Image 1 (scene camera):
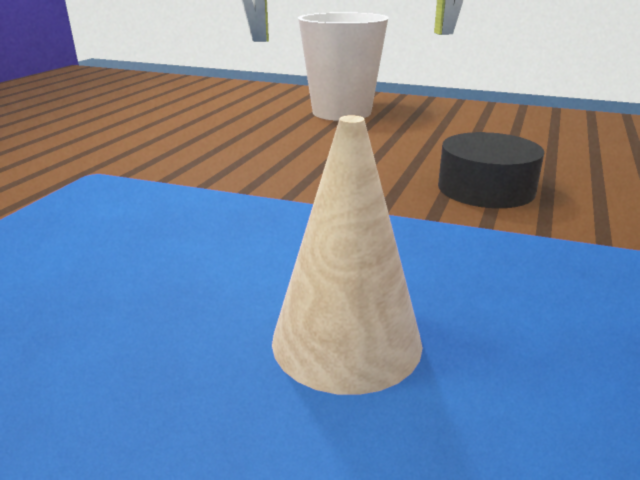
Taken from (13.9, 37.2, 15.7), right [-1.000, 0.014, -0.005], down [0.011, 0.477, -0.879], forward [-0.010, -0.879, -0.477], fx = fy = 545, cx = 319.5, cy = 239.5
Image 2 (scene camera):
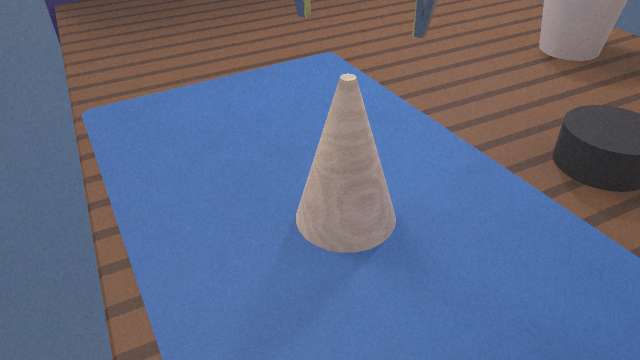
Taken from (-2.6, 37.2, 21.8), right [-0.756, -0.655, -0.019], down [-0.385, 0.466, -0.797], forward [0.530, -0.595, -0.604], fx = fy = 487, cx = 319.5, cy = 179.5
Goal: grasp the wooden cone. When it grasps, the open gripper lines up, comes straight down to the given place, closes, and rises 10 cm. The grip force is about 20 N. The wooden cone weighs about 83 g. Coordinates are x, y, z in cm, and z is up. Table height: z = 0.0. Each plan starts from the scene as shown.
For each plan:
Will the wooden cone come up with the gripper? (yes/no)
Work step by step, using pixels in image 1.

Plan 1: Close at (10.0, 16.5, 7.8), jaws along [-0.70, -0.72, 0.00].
Open fingertips: (362, 189) and (450, 149)
Their height above the table: 7.8 cm
Way in: a finger hits the wooden cone at (357, 160).
Answer: no

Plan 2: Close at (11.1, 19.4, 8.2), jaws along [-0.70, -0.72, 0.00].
Open fingertips: (337, 215) and (442, 164)
Their height above the table: 8.2 cm
Way in: clear.
Between the pads: nothing. They close 1.0 cm to the side of it.
Answer: no

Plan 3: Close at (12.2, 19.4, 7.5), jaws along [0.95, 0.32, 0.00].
Open fingertips: (280, 217) and (437, 192)
Their height above the table: 7.5 cm
Way in: clear.
Between the pads: nothing. They close 0.2 cm to the side of it.
Answer: no

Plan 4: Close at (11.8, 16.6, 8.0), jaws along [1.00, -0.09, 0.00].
Open fingertips: (291, 163) and (443, 167)
Their height above the table: 8.0 cm
Way in: clear.
The fingers overlap it by 0.5 cm from their tips.
They only catch its edge, so the first finger pushes it aside.
Answer: no

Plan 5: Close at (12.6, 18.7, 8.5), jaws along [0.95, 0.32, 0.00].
Open fingertips: (270, 183) and (426, 161)
Their height above the table: 8.5 cm
Way in: clear.
The fingers overlap it by 1.1 cm from their tips.
They only catch its edge, so the first finger pushes it aside.
Answer: no

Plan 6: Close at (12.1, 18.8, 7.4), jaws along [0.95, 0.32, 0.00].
Open fingertips: (284, 213) and (436, 189)
Their height above the table: 7.4 cm
Way in: clear.
The fingers overlap it by 1.3 cm from their tips.
They meet a corner or a slope.
That's too steep for friction to hold.
Answer: no
